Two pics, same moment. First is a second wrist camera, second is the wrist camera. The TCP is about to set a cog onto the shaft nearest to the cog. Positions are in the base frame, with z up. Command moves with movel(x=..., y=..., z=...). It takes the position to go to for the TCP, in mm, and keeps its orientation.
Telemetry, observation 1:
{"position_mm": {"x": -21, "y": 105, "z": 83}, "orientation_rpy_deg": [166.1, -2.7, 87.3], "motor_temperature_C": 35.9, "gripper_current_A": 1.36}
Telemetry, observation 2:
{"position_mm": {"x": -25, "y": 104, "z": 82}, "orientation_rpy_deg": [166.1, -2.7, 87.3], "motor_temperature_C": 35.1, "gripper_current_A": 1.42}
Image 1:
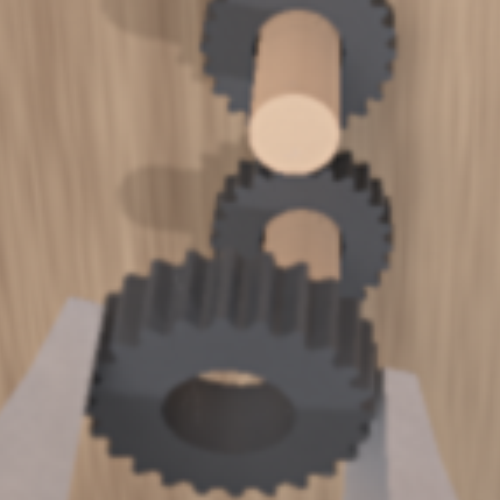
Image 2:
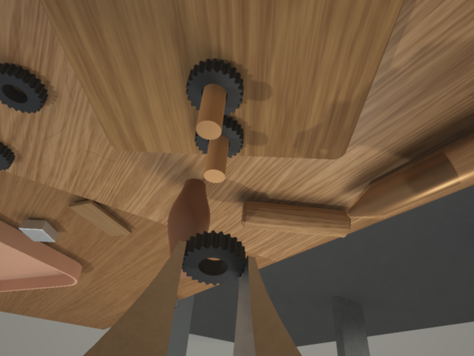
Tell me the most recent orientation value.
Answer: [166.1, -2.7, 87.3]
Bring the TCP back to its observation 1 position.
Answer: movel(x=-21, y=105, z=83)
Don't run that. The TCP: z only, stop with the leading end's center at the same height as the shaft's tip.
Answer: movel(x=-25, y=104, z=45)
